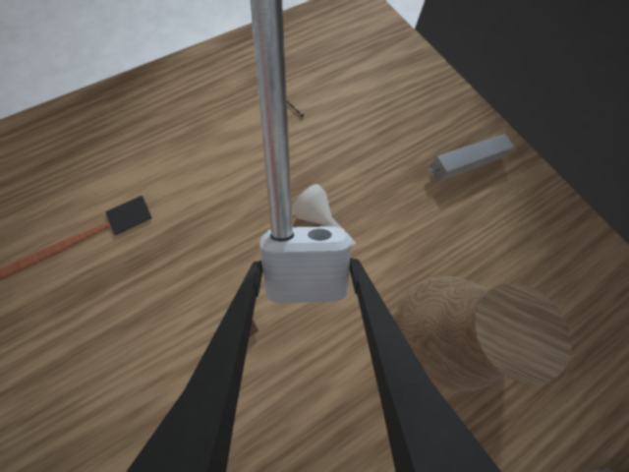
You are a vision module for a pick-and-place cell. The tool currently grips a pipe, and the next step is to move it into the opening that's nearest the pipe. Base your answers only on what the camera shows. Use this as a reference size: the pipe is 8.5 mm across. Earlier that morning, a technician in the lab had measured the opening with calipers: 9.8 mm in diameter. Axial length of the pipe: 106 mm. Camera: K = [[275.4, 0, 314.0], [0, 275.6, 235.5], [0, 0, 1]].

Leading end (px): (282, 232)
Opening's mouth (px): (282, 235)
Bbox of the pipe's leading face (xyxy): [271, 227, 292, 237]
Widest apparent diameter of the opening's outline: 25 px
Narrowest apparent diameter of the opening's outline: 12 px
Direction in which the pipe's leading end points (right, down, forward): [0.00, 0.87, 0.50]
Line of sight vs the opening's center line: 60°
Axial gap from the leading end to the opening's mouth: 1.5 mm
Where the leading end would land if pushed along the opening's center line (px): (282, 235)

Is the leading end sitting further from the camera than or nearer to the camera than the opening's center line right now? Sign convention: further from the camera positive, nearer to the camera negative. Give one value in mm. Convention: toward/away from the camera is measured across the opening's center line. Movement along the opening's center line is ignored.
-0.4

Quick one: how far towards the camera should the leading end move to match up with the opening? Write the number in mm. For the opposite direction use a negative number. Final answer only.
-0.4

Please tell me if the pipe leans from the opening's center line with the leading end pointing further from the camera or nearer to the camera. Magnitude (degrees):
0°
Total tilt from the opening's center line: 0°
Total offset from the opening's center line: 0.4 mm
